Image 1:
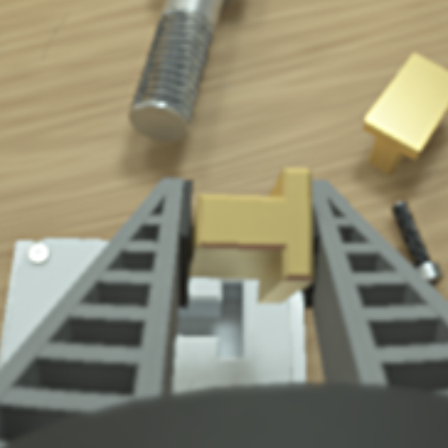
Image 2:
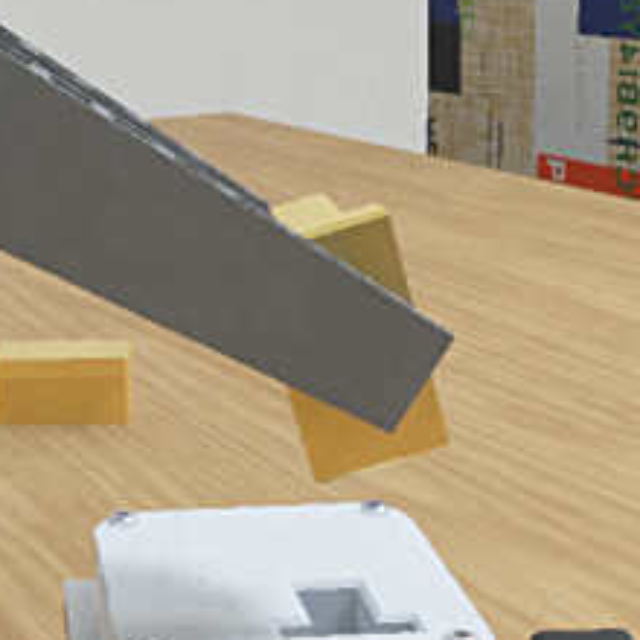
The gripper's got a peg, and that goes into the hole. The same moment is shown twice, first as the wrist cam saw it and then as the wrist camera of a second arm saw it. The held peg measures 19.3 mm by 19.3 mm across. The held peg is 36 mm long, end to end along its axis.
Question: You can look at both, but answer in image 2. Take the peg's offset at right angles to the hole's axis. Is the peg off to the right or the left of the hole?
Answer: It's off to the right.

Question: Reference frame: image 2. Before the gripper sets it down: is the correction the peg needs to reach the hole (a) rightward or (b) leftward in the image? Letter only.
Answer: b

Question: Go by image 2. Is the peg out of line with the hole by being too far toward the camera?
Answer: Yes

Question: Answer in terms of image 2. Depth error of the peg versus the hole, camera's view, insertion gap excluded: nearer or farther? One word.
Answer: nearer

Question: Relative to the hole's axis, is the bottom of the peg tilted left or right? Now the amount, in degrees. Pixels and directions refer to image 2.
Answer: 14 degrees right

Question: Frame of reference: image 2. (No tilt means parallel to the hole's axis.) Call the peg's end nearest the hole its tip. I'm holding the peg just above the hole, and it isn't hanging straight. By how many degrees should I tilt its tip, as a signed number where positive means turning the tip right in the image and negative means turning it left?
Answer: -14°

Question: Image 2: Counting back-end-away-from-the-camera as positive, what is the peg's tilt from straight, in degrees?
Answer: -6 degrees

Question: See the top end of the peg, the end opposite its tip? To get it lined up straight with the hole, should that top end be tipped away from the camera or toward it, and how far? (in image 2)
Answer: Away from the camera, 6 degrees.
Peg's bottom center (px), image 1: (235, 258)
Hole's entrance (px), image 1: (203, 317)
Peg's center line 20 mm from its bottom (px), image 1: (245, 240)
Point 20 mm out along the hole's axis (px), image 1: (203, 285)
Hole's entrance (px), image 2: (338, 606)
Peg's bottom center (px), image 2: (368, 445)
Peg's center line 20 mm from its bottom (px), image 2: (333, 318)
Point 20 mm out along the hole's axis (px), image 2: (337, 480)
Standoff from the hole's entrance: 0.0273 m
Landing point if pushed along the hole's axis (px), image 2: (369, 622)
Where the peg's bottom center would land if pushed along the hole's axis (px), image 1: (230, 305)

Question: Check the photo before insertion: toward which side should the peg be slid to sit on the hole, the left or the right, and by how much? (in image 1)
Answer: The left, 6.4 mm

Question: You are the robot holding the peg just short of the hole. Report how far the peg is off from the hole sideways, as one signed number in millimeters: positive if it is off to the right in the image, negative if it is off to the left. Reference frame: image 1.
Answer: +6.4 mm
